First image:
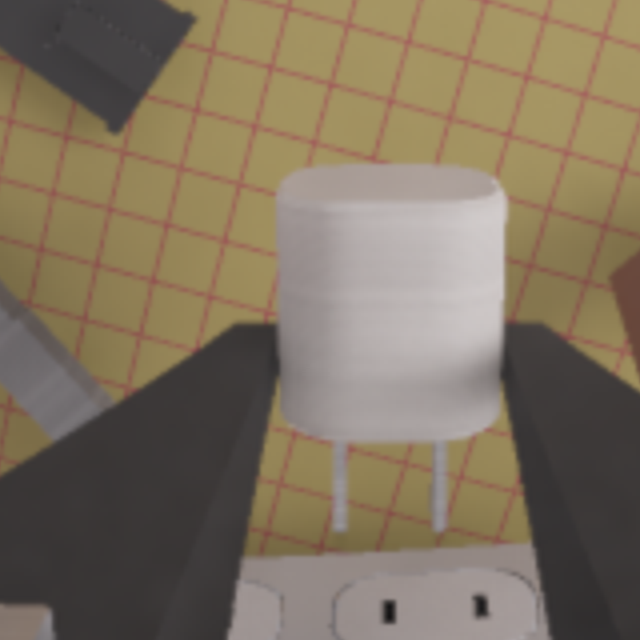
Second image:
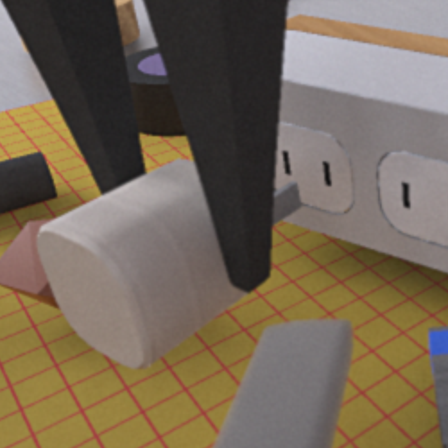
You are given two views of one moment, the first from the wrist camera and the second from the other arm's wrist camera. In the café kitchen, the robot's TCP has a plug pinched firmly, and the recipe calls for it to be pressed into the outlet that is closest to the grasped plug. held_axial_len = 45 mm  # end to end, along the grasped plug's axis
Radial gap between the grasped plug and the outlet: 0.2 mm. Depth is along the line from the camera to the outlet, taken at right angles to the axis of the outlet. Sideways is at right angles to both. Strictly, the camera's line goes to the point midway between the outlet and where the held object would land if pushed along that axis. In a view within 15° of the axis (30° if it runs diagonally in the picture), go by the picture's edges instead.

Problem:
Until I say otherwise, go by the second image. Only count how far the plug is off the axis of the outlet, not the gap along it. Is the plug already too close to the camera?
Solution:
Yes
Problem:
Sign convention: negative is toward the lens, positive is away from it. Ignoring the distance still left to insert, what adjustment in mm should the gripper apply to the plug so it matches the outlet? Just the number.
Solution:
6.8
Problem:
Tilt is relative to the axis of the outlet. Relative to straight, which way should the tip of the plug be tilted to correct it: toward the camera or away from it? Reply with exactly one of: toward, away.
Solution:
away
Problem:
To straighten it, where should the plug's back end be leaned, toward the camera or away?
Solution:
It should be leaned toward the camera.
